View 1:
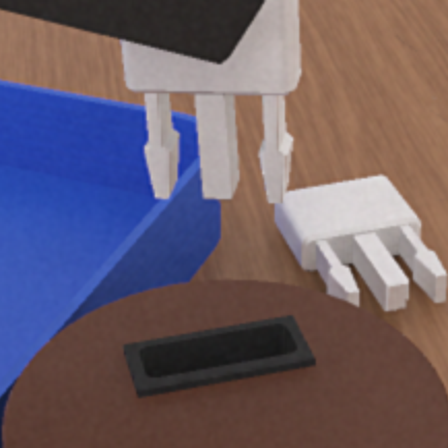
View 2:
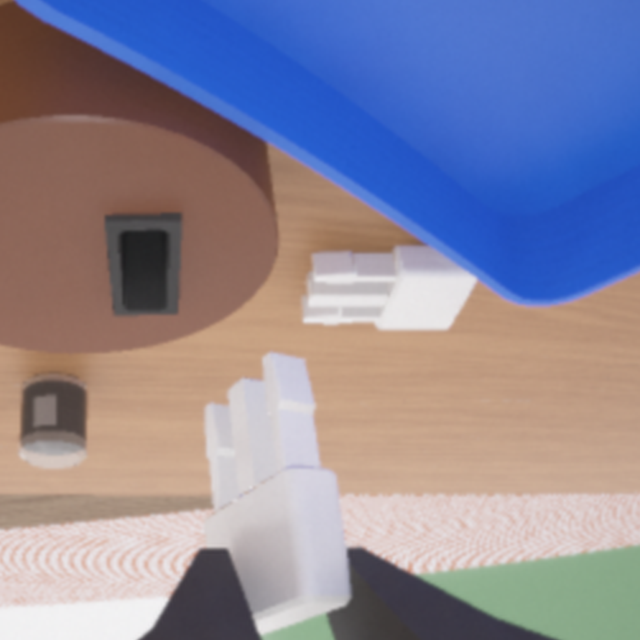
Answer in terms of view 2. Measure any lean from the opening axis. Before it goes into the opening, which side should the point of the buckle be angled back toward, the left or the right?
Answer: It should be angled back toward the right.

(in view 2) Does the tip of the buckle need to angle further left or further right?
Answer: Further right

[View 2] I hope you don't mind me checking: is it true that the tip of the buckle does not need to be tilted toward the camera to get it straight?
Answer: No

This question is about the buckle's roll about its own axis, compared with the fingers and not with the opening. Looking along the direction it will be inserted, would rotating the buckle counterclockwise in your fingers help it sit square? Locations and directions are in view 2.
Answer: Yes

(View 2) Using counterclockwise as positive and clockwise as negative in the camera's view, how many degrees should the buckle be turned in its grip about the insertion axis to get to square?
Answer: +26°

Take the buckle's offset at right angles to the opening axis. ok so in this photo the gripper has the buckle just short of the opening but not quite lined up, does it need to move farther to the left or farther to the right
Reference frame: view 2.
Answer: farther to the left

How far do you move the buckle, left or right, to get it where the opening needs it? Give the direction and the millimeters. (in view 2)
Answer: 19 mm left

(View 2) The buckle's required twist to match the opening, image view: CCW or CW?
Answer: CCW

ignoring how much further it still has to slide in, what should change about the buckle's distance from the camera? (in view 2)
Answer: make it closer

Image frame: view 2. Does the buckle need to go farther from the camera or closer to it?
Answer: Closer to the camera, by 8 mm.
